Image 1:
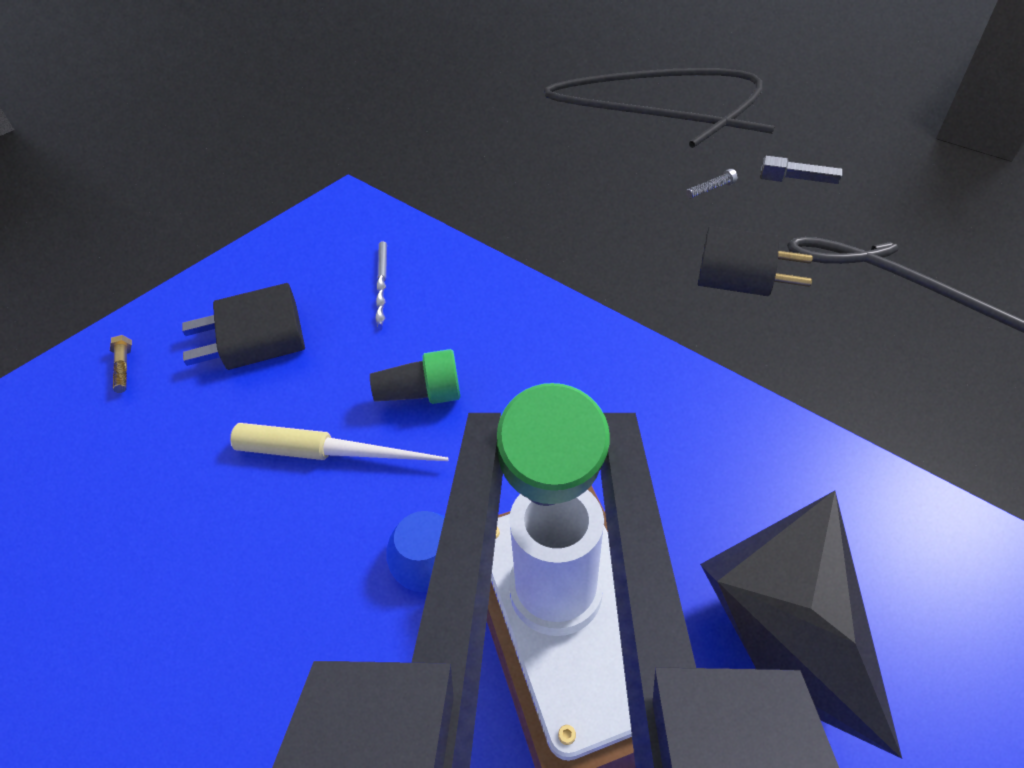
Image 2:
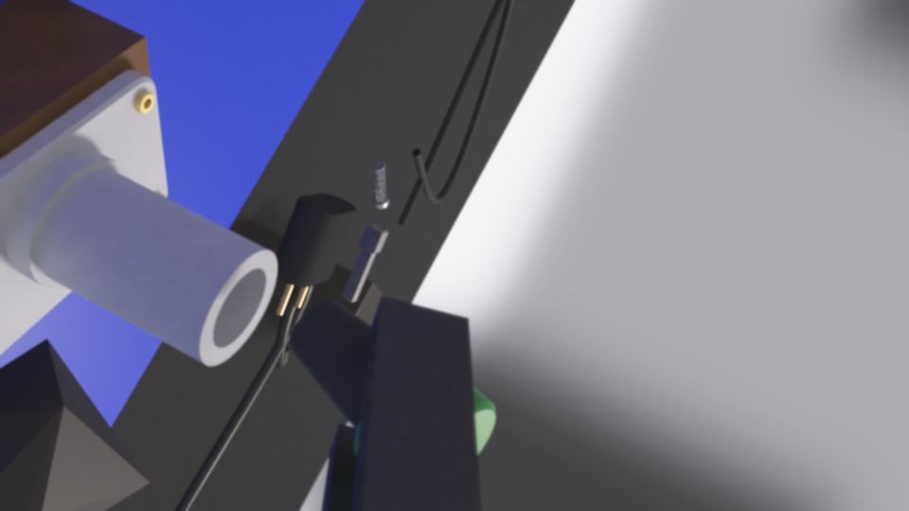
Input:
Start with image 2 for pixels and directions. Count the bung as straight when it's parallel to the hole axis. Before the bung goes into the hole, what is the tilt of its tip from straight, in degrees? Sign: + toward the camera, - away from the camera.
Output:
-13°
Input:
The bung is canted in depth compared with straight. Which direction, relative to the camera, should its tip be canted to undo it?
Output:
Toward the camera
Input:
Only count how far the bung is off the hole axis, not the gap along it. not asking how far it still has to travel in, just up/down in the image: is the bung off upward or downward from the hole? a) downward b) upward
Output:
b
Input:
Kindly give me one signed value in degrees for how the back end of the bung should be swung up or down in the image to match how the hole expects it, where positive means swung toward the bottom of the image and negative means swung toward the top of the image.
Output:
-14°
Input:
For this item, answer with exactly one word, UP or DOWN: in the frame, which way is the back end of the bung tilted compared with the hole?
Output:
DOWN
